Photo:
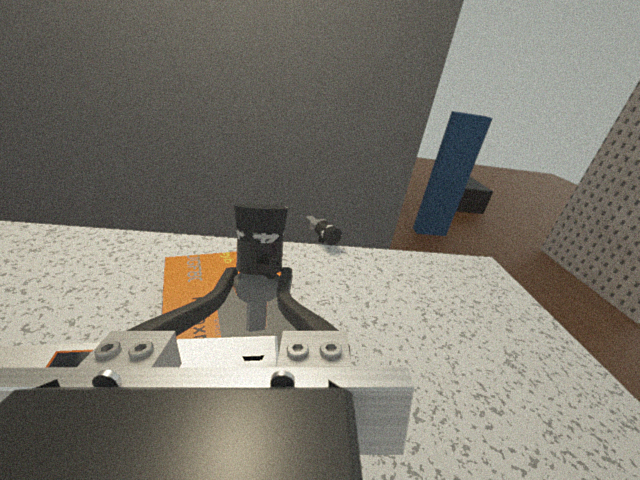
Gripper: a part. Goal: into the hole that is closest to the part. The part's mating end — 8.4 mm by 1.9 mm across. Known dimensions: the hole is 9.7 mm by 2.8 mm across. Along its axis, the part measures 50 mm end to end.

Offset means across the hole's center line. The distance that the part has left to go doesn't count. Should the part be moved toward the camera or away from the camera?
toward the camera
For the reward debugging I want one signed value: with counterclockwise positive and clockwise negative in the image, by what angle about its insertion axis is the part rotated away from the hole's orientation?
14°
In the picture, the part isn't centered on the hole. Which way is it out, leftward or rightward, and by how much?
Rightward, 0.8 mm
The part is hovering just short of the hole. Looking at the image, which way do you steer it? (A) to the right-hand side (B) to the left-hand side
B
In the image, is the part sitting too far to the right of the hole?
Yes
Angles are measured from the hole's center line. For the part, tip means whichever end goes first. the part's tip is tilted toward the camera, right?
yes
